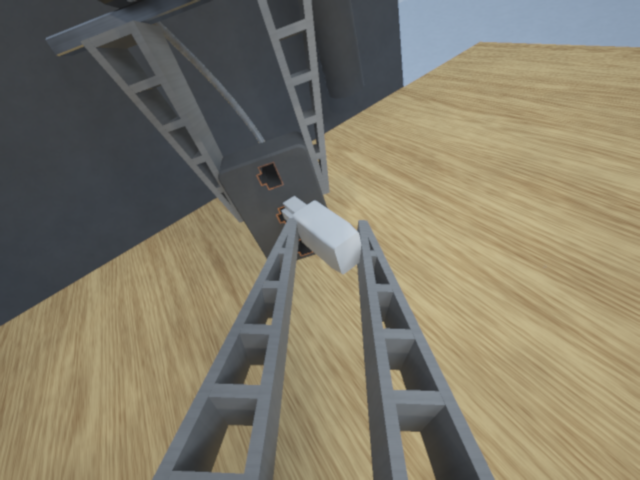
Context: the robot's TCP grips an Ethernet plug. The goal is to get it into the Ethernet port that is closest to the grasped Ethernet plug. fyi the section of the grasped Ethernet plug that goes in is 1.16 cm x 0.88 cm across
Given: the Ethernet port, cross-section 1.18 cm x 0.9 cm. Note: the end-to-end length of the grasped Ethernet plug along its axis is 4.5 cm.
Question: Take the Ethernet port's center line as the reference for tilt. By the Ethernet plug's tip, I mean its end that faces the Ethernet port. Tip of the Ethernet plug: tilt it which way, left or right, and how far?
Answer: 26° to the right
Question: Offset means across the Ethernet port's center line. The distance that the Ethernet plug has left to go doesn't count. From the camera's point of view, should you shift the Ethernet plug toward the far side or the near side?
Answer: The far side
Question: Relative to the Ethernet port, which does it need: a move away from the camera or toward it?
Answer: away
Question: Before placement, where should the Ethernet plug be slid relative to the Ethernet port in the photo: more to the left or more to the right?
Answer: It should be slid more to the left.
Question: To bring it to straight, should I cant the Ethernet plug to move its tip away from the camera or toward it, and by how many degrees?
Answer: Tip toward the camera, 5°
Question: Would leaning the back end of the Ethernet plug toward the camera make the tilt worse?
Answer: Yes
